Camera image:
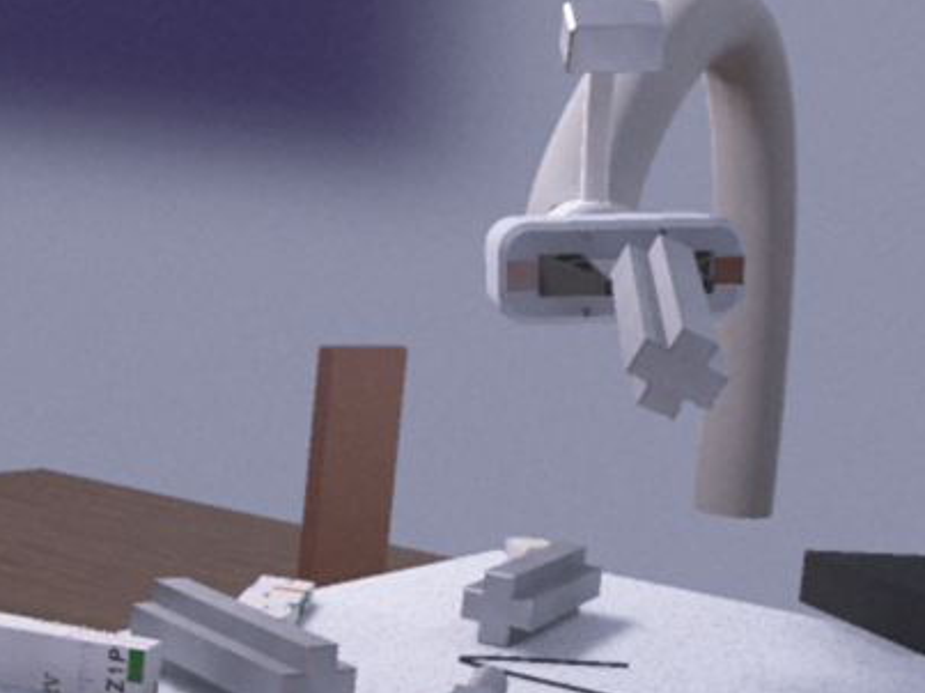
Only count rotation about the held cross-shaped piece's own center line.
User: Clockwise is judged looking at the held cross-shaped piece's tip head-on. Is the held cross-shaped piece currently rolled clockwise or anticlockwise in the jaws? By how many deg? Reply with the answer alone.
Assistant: Clockwise, 26 degrees

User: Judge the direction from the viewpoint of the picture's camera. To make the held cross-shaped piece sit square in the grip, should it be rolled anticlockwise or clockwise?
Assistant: Anticlockwise

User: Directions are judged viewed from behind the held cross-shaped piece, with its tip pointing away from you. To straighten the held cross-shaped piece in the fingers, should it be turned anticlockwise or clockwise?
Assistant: Clockwise
